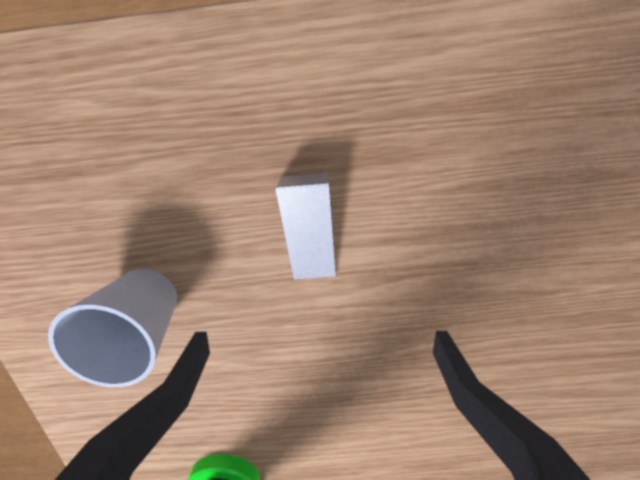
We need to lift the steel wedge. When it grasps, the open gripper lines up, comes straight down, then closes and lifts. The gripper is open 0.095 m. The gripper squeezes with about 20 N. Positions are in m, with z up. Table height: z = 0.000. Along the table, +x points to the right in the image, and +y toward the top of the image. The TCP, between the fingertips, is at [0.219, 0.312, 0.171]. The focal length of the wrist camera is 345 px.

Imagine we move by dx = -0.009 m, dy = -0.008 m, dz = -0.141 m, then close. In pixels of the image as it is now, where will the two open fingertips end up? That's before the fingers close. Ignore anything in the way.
[250, 233] and [368, 232]

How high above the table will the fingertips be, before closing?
0.030 m

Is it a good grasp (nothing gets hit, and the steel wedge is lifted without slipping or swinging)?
No.
